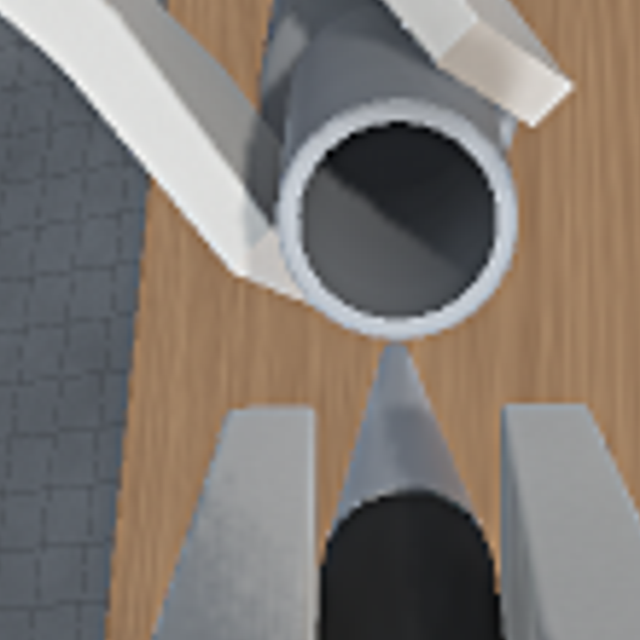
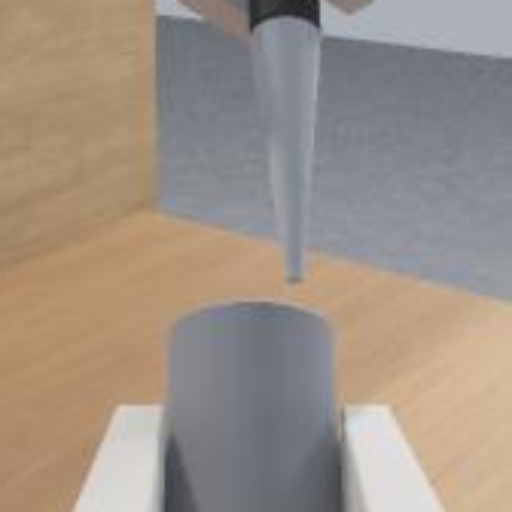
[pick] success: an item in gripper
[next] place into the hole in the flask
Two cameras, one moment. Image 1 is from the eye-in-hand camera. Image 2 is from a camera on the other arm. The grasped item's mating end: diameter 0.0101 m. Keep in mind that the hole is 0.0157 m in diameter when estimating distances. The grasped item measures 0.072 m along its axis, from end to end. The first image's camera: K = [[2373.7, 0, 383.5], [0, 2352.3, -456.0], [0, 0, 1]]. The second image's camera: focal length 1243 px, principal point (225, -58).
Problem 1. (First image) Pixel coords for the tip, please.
(395, 354)
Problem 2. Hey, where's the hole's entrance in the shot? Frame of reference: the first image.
(398, 220)
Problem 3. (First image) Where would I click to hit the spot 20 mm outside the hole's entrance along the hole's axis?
(403, 303)
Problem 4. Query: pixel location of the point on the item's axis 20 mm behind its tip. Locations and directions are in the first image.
(401, 459)
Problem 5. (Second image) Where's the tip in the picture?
(294, 280)
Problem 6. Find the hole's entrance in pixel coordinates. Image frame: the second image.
(250, 333)
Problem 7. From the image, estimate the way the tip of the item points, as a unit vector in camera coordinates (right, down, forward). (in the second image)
[0.00, 0.76, -0.65]
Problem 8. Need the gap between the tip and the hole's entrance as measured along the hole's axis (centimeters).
0.9
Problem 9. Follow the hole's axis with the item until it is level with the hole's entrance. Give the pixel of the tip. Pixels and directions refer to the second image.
(297, 350)
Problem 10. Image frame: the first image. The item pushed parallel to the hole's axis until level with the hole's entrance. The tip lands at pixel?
(393, 315)
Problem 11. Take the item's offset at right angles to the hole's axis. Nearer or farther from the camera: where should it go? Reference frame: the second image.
nearer
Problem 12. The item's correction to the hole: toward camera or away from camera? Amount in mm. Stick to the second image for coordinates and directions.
Toward camera, 5 mm.
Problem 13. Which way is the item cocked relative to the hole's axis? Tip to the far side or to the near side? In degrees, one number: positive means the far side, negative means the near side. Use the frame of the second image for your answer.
0.0
